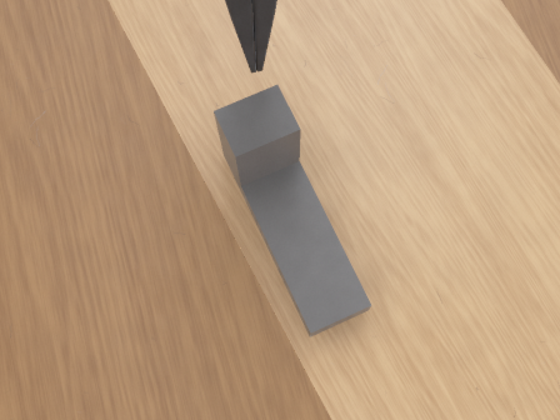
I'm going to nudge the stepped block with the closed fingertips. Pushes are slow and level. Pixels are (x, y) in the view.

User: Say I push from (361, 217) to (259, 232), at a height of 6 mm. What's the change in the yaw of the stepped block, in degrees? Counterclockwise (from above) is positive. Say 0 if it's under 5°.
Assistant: -43
